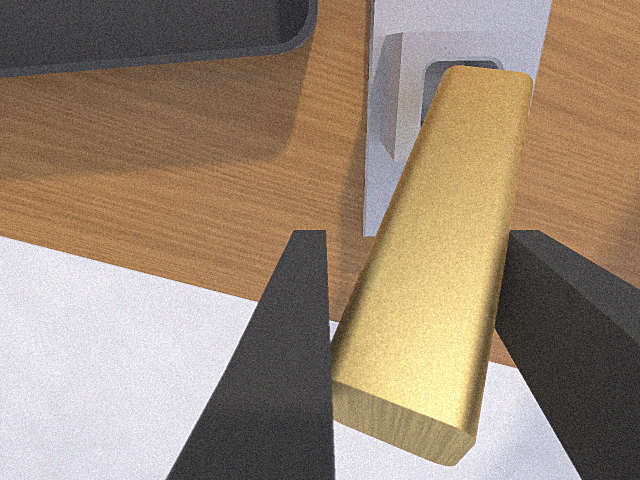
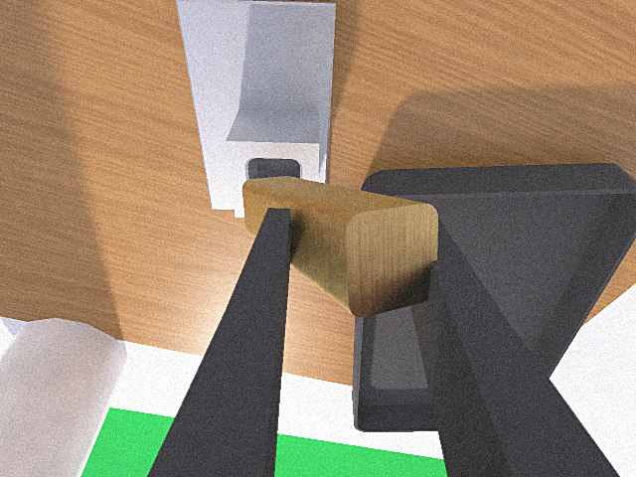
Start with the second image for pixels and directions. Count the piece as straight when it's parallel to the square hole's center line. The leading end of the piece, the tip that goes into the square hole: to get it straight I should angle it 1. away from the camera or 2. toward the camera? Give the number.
2
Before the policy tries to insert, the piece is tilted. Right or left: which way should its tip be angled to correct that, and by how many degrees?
Right, 18 degrees
